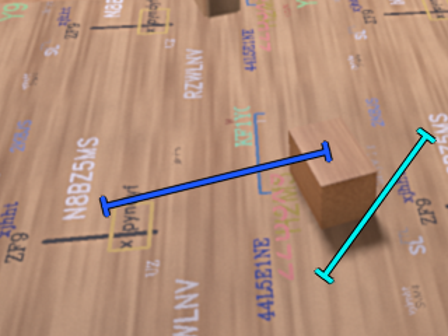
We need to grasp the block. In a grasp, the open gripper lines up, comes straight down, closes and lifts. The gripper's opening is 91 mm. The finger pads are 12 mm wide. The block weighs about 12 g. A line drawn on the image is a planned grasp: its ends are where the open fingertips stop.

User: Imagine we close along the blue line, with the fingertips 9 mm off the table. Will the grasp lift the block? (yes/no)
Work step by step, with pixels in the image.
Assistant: Open fingertips: (104, 206) and (326, 151)
Way in: a finger hits the block at (335, 132).
Answer: no
